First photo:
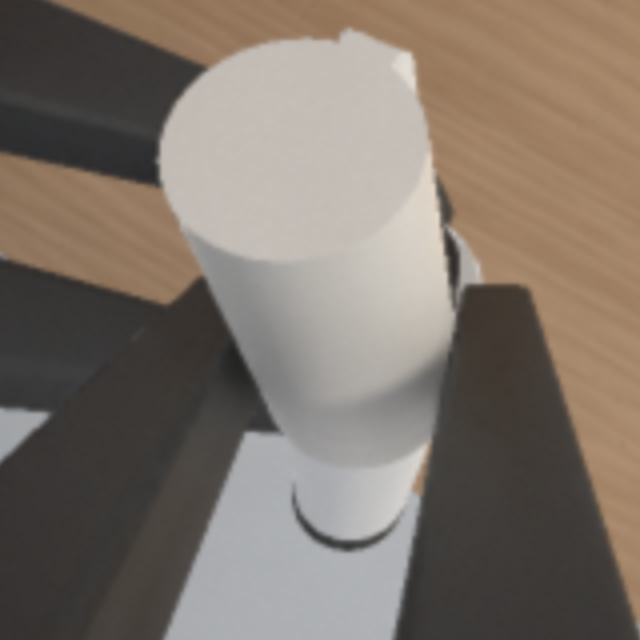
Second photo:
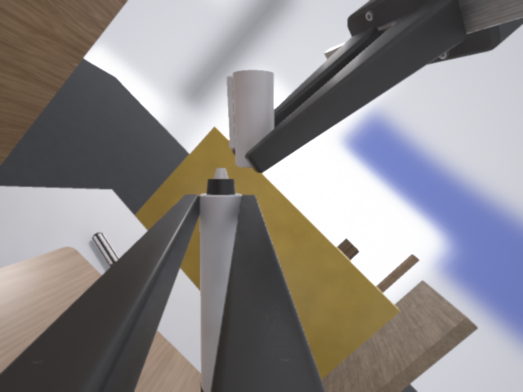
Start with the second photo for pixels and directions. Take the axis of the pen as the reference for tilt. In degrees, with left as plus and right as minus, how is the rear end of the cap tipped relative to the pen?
+2°

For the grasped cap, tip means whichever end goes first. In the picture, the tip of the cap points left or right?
right

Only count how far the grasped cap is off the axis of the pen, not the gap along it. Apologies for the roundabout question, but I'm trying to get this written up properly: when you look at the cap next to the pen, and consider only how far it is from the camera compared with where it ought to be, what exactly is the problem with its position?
It's too far from the camera

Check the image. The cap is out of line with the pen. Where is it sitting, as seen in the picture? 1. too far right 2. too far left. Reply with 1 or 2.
1

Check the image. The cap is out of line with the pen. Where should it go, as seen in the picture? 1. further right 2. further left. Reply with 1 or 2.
2

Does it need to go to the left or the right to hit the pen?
left

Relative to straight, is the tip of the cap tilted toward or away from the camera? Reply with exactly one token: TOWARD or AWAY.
AWAY

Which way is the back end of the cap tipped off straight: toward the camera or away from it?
The back end is tipped toward the camera.
